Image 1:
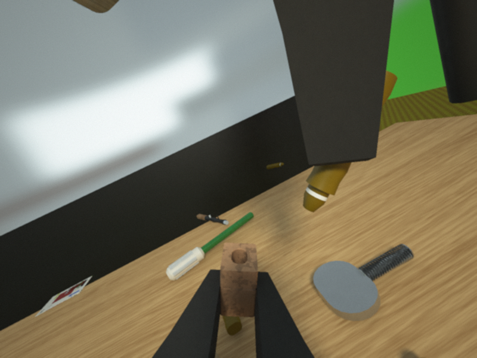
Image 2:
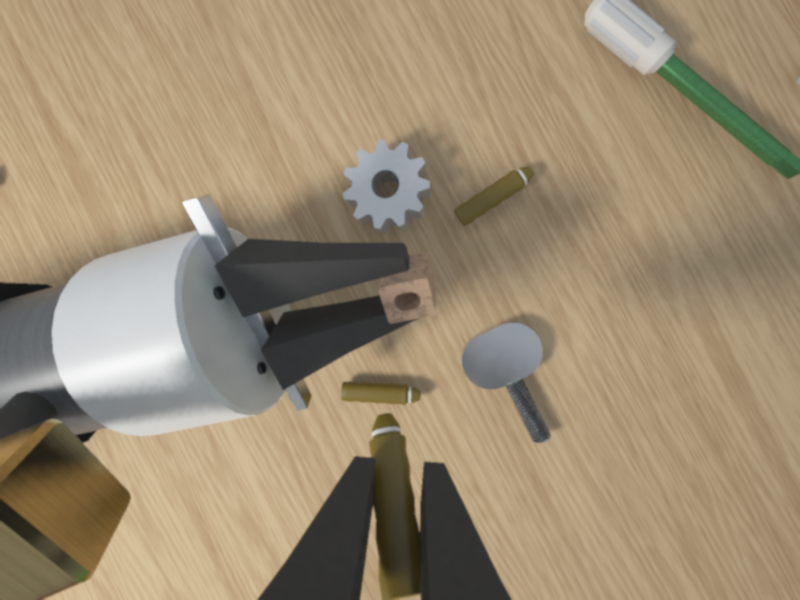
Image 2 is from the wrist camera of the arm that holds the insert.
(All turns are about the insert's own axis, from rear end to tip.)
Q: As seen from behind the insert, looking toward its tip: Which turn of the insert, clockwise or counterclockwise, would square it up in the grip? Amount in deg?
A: clockwise, 11°
